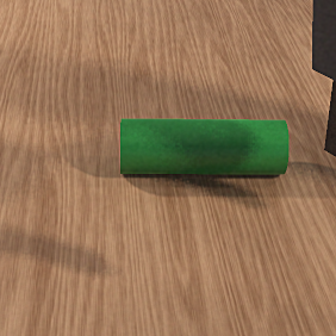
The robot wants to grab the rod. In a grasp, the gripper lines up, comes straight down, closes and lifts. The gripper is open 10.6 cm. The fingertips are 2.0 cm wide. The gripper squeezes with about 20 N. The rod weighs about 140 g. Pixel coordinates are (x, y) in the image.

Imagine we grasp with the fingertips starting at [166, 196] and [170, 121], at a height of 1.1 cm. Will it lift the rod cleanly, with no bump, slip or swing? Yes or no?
Yes
